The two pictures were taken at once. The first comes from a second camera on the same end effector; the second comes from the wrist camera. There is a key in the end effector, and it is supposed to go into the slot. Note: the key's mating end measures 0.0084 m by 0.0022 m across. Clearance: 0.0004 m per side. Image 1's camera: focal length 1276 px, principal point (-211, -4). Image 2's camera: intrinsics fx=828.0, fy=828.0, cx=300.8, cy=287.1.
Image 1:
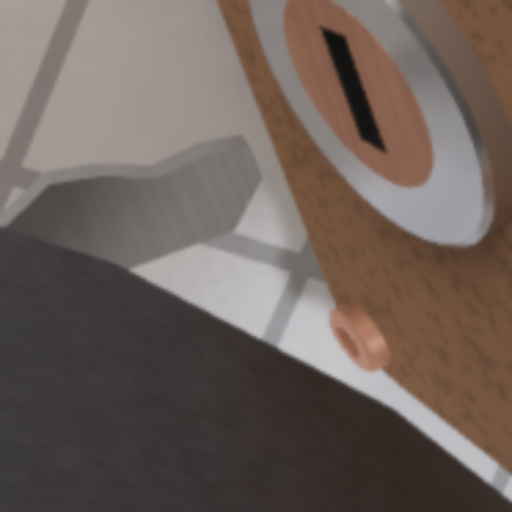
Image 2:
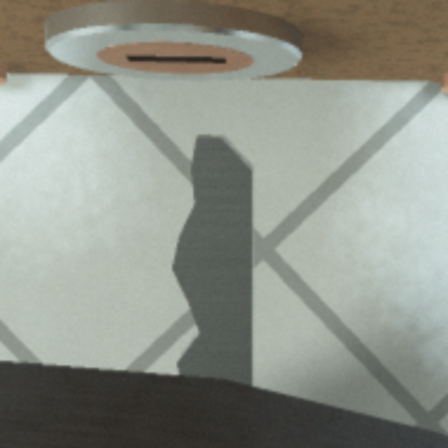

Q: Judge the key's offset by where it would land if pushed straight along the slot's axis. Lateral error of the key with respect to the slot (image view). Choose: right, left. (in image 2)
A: Right

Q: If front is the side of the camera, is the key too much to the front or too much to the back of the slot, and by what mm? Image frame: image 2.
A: Too much to the back, 3.3 mm.

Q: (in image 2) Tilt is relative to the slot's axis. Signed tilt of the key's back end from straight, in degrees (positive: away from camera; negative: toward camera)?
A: +14.5°
